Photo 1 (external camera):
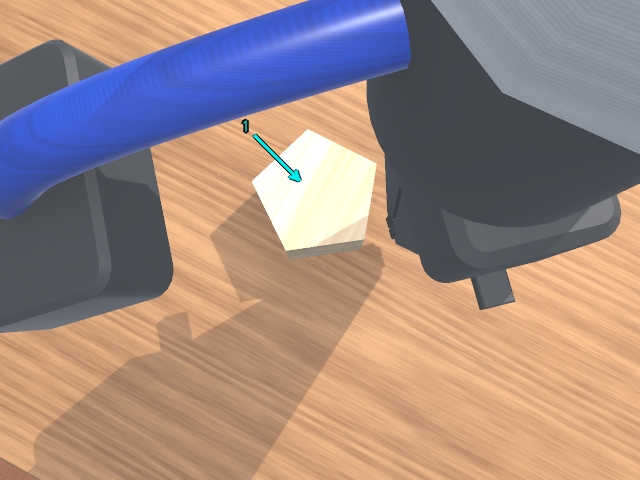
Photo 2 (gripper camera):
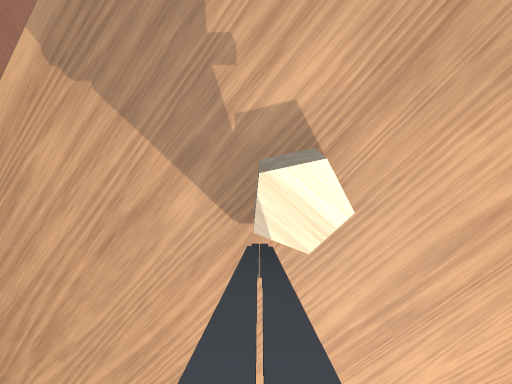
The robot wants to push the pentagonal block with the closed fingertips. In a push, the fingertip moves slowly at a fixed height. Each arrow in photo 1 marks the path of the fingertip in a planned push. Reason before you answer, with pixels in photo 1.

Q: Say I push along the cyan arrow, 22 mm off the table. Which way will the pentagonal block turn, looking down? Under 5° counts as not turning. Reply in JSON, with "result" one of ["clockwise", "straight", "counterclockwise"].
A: Center of mass: (317, 200)
Path: (255, 135) to (298, 179)
The line of the push goes through the center of mass.
That leaves almost no lever to turn it.
Answer: {"result": "straight"}
